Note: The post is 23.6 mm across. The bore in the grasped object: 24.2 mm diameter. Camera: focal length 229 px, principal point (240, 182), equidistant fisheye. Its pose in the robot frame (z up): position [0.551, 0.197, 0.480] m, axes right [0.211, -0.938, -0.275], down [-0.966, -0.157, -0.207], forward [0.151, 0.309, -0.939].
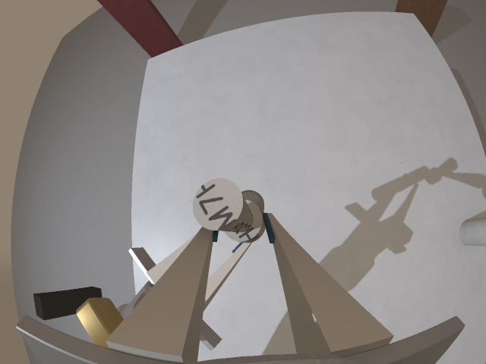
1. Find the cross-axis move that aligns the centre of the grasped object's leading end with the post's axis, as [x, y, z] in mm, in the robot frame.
[14.9, 2.7, -2.1]

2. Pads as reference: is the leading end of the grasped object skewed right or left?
Right

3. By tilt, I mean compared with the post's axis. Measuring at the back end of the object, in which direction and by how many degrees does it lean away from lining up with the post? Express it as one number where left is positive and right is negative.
+11°

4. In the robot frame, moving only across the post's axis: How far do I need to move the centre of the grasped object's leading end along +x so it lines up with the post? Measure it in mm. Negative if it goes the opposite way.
14.9

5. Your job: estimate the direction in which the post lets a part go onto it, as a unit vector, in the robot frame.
[-0.17, 0.16, -0.97]

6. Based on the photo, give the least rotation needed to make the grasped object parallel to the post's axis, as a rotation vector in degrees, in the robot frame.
[11, 2, -1]

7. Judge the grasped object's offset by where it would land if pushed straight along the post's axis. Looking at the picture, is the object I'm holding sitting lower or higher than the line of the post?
lower

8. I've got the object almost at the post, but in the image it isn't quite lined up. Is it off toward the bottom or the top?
bottom

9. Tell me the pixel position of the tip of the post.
(248, 204)

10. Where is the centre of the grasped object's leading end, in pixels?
(246, 223)

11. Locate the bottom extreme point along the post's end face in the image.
(248, 217)

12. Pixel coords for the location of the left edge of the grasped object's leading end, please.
(228, 224)

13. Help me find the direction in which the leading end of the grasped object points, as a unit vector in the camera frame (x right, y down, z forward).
[0.27, 0.33, 0.90]

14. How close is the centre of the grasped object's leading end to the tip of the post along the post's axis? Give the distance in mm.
Hard to tell when looking along the axis: probably 0 to 17 mm. A side view would help.

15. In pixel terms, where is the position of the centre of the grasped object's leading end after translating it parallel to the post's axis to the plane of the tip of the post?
(247, 224)
